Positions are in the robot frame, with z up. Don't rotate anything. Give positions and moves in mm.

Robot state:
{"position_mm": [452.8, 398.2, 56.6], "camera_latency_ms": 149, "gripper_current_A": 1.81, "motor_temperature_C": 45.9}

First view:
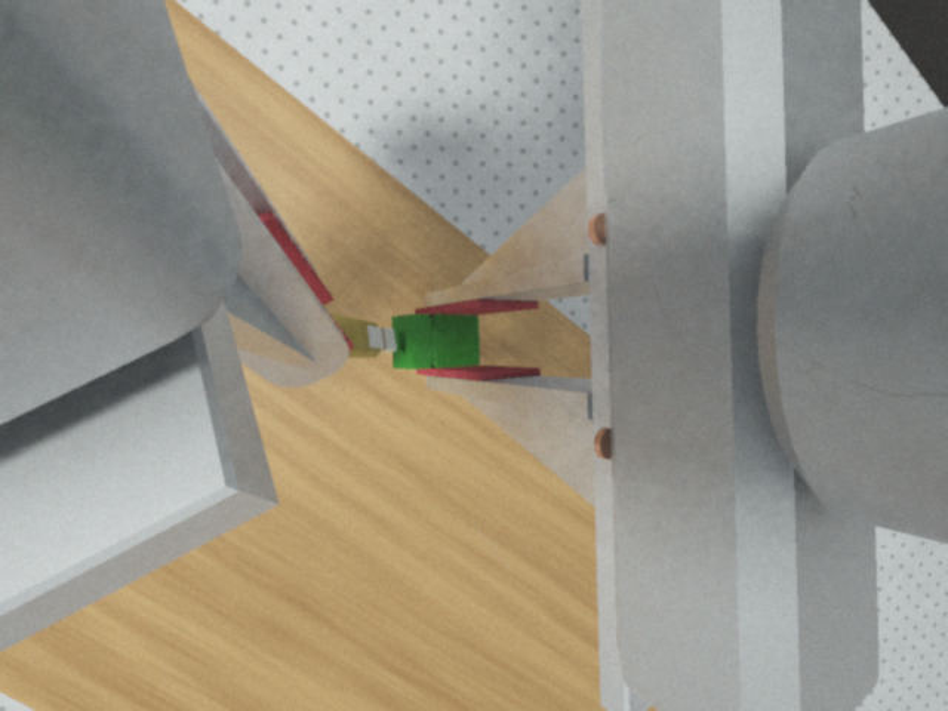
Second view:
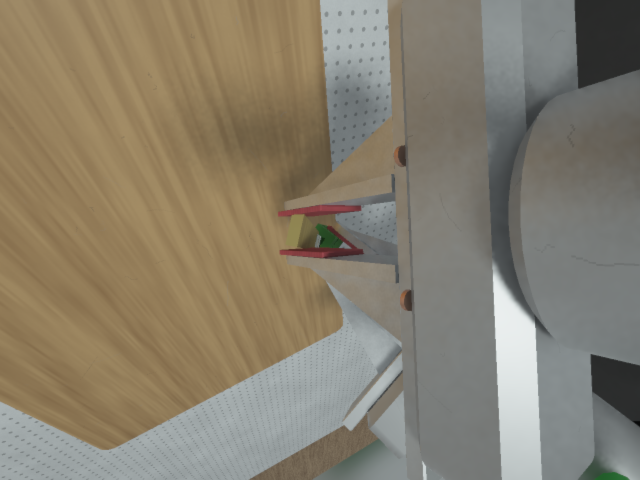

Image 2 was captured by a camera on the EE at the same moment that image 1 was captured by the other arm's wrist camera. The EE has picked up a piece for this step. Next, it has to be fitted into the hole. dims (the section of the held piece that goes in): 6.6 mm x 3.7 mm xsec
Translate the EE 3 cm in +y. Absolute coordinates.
[452.8, 428.2, 56.6]

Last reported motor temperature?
45.9 C
